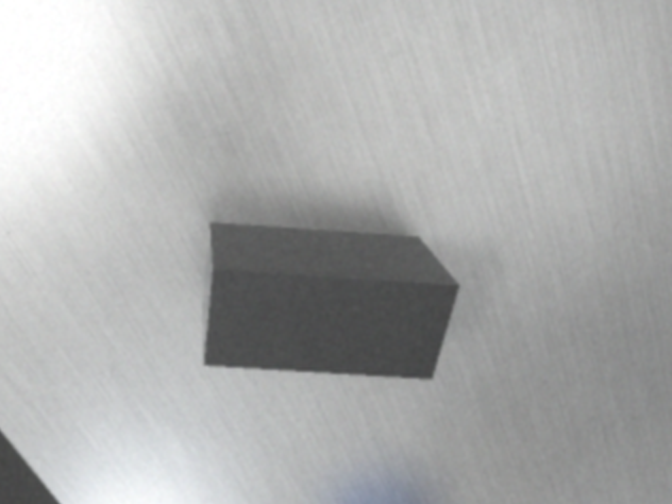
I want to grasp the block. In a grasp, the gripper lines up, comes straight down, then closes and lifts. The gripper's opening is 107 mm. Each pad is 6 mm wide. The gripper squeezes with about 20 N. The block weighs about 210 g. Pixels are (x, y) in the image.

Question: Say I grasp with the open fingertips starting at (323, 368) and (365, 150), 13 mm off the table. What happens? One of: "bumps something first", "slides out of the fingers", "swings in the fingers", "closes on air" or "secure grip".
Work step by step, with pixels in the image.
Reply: Way in: clear.
The fingers overlap it by 42 mm from their tips.
Width at the pads: 44 mm
Once gripped, the pads press on it head-on.
Weight: about 210 g
Center of mass: (316, 298), 13 mm horizontally from the middle of where it's gripped
The pads can hold that.
Answer: secure grip
